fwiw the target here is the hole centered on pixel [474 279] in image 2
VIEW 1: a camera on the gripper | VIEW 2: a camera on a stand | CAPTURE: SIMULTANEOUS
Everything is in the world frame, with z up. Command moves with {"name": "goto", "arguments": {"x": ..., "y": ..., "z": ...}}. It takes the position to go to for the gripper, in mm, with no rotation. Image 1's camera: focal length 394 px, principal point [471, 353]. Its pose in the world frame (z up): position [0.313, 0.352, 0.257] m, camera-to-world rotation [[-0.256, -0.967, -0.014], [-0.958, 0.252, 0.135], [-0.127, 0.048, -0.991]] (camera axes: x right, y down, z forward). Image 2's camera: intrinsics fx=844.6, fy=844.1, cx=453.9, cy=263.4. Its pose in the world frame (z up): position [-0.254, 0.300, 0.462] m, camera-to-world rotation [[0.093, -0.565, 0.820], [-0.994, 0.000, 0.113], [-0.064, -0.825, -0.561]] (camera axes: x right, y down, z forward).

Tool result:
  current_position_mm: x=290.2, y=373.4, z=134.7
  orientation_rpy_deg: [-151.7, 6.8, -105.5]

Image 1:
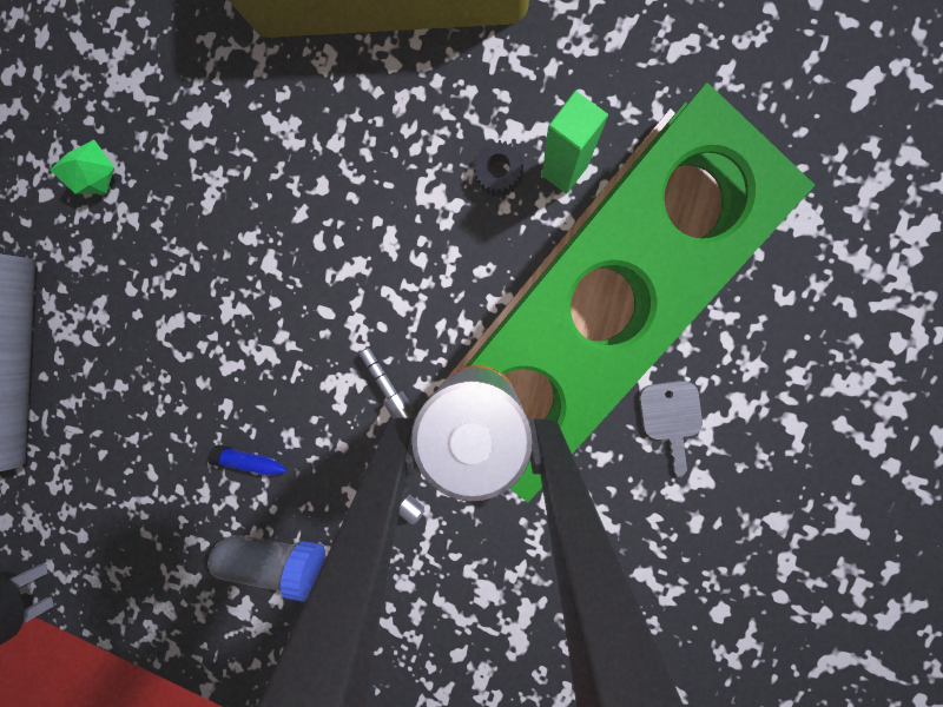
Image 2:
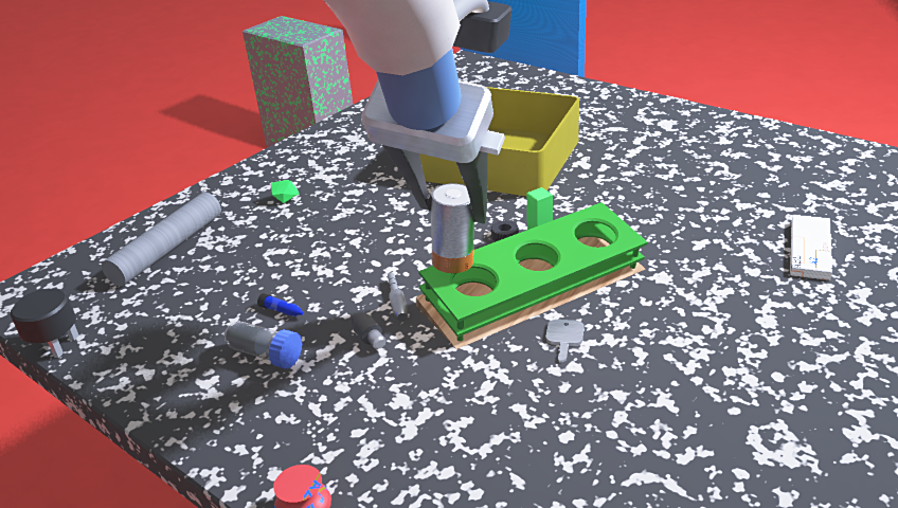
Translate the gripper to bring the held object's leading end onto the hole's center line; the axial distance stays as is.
{"name": "goto", "arguments": {"x": 280.7, "y": 355.2, "z": 131.9}}

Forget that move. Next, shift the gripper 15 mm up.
{"name": "goto", "arguments": {"x": 290.2, "y": 373.4, "z": 149.7}}
